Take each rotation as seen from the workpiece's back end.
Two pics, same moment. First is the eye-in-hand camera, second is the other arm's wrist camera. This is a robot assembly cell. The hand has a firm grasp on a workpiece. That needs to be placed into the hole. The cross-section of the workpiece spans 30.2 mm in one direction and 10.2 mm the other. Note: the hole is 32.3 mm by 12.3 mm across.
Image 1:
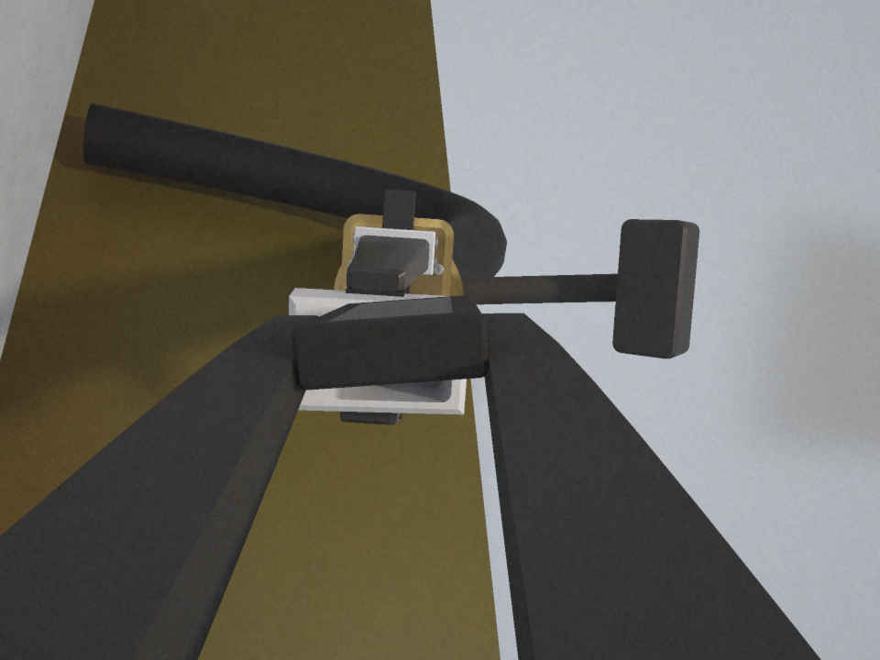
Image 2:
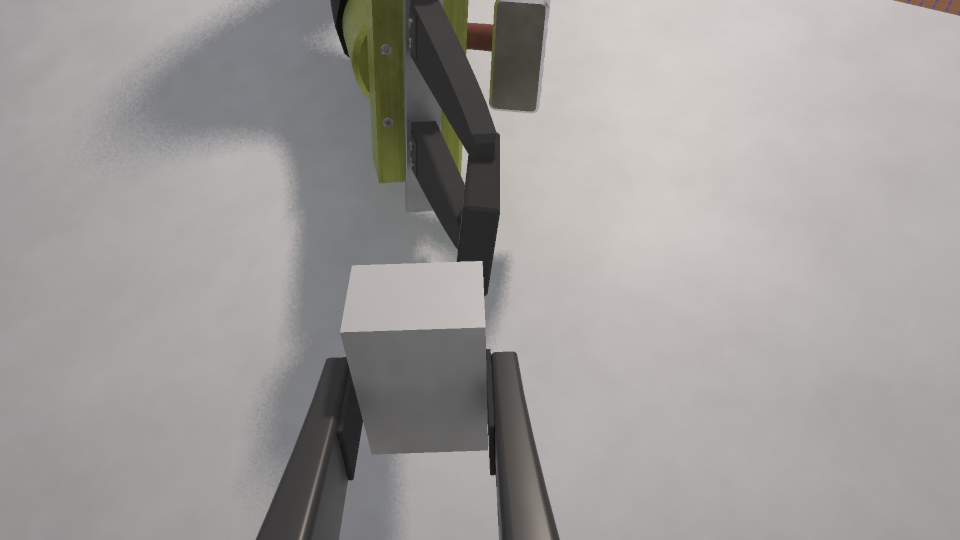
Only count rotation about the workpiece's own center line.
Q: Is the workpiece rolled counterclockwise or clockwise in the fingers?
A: Counterclockwise
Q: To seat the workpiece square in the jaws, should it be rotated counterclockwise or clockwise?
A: Clockwise
